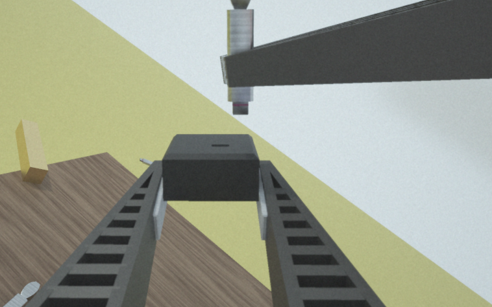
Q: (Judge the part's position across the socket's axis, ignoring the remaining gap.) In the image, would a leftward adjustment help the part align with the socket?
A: Yes
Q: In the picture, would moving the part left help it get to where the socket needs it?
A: Yes
